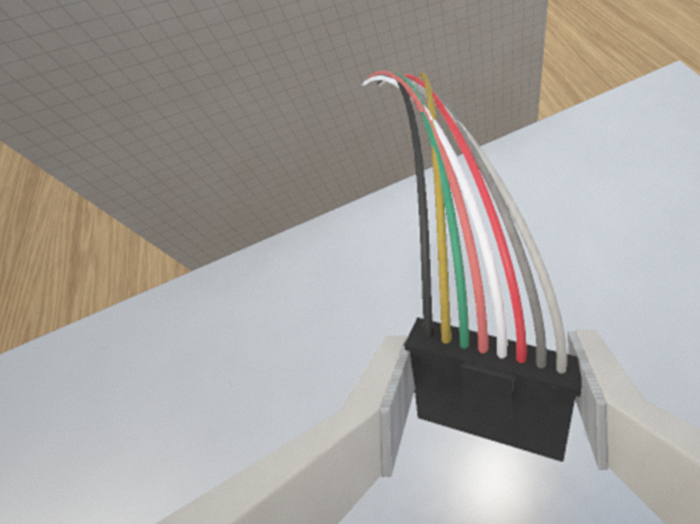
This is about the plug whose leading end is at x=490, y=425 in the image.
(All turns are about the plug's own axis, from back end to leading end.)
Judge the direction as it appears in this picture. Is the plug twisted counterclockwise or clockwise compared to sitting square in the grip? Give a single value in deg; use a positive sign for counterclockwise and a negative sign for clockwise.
-15.9

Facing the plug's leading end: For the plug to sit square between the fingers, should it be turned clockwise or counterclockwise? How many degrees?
15.9° clockwise

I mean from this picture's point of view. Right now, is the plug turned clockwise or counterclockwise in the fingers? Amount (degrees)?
15.9° clockwise

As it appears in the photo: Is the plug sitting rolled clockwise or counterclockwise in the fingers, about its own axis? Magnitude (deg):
15.9° clockwise

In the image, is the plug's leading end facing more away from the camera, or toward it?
away
